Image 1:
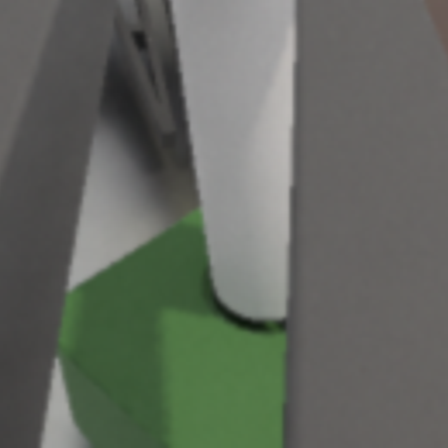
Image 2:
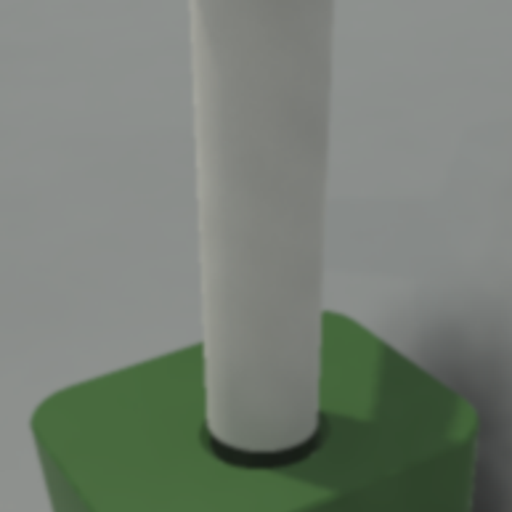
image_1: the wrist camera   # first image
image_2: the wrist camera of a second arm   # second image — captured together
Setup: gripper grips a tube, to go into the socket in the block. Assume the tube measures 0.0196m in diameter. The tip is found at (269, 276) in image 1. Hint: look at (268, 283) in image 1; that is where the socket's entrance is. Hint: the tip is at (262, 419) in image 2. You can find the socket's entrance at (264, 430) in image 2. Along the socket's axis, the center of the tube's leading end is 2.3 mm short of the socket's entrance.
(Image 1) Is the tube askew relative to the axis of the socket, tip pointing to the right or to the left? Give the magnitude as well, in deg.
Right, 4 degrees
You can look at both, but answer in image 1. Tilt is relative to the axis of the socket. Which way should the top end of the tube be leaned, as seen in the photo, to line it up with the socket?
Right
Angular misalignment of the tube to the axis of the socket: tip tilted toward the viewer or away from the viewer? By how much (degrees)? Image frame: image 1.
Away, 1 degree
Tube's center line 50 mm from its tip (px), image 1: (248, 73)
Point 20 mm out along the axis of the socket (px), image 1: (268, 211)
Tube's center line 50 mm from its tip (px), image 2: (262, 133)
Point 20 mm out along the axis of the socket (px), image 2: (256, 331)
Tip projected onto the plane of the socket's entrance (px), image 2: (263, 430)
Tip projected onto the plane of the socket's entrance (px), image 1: (269, 283)
